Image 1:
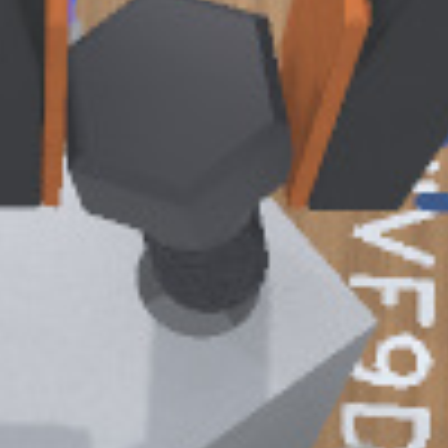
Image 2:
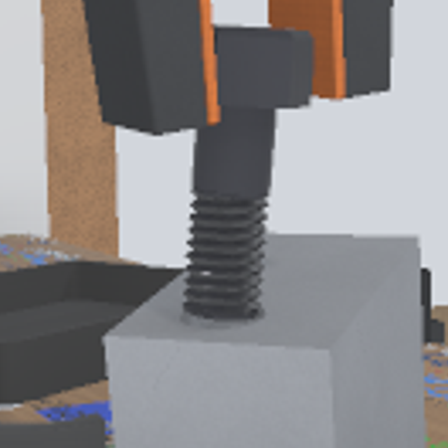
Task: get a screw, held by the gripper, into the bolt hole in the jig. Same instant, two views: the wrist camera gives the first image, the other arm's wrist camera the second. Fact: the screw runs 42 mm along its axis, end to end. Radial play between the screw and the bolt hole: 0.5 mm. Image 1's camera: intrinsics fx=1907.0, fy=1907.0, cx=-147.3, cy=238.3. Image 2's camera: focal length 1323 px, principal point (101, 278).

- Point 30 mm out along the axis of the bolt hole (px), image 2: (208, 119)
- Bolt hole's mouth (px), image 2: (222, 315)
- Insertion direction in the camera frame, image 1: [0.08, 0.37, 0.93]
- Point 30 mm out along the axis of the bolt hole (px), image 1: (227, 162)
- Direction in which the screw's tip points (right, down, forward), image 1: [0.26, 0.36, 0.90]
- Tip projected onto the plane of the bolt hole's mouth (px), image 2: (221, 319)
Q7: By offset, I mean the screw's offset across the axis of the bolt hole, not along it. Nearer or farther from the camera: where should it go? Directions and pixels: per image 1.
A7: nearer
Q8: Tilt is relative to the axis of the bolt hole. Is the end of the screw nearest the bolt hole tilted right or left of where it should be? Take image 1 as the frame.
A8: right
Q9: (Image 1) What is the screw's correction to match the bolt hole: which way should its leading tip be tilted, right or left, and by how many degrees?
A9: Left, 10 degrees
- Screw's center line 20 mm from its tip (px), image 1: (192, 188)
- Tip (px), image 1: (211, 262)
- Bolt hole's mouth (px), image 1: (198, 279)
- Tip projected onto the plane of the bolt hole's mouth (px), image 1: (210, 265)
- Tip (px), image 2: (220, 312)
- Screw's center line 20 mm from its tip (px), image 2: (231, 179)
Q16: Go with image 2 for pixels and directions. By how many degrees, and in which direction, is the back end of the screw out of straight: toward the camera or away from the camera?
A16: 6°, away from the camera
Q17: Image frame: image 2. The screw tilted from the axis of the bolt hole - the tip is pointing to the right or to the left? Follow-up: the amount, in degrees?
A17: 9° left
